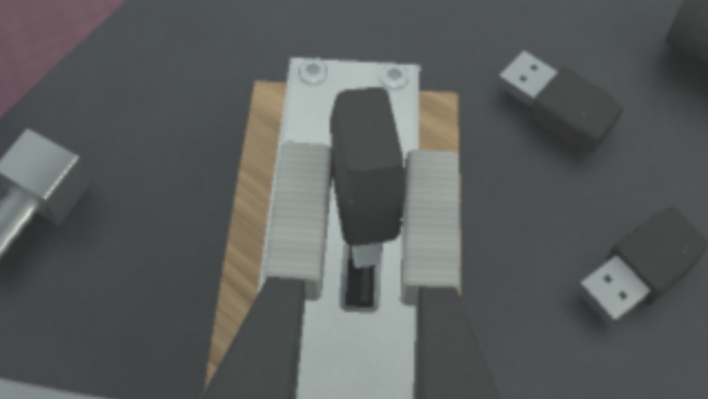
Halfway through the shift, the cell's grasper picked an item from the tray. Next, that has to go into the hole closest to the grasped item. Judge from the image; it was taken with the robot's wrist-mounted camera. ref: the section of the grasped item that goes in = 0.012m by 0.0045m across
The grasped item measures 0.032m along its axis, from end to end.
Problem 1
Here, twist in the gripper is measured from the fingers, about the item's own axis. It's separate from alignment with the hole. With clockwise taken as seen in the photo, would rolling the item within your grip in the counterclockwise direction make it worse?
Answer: Yes
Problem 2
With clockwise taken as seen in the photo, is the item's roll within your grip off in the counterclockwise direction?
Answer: Yes
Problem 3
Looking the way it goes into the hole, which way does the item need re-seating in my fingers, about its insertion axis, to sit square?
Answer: Clockwise
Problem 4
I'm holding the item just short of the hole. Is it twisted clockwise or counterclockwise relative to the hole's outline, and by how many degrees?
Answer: Counterclockwise, 12 degrees.
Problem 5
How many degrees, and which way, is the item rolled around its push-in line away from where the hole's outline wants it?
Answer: 12° counterclockwise.
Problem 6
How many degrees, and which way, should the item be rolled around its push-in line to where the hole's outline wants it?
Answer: 12° clockwise.
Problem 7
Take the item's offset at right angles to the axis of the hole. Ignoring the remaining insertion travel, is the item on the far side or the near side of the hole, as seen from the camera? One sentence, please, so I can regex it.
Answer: It is on the far side.
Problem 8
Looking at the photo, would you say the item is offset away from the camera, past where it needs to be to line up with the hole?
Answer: Yes
